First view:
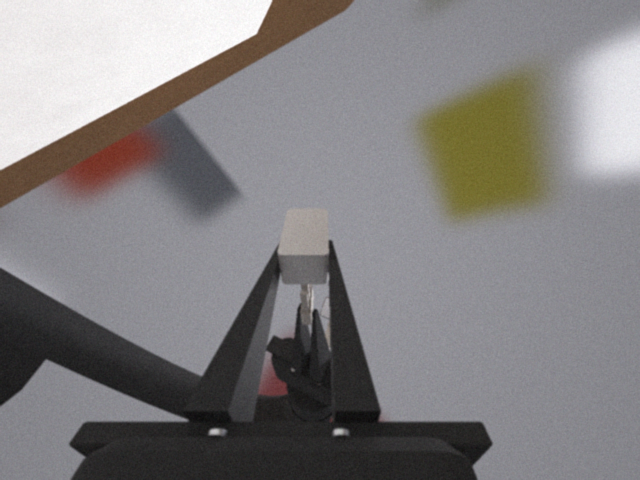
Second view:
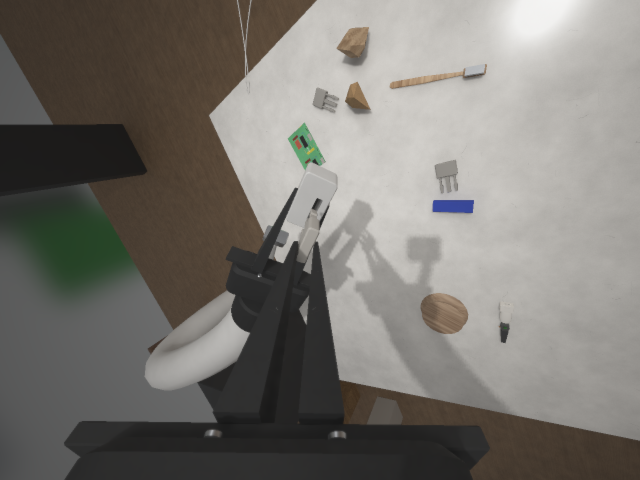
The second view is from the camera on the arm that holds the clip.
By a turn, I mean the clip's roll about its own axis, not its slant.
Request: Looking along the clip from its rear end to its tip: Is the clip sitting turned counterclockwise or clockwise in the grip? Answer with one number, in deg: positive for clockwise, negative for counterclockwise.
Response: +23
